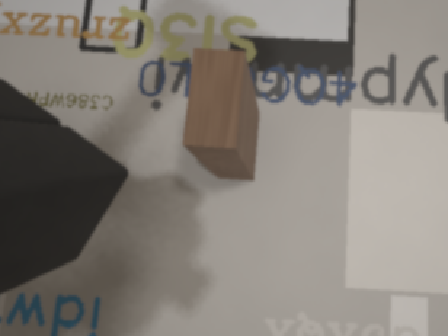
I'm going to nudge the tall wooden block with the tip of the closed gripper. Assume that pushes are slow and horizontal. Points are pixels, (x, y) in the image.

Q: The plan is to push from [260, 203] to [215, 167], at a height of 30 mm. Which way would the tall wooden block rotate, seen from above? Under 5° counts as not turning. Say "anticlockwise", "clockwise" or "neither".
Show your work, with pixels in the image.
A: In the image, it goes mostly left.
The center of mass is at [229, 126].
The push's line passes below the center of mass.
Pushing left, below the center of mass, turns it clockwise.
Answer: clockwise
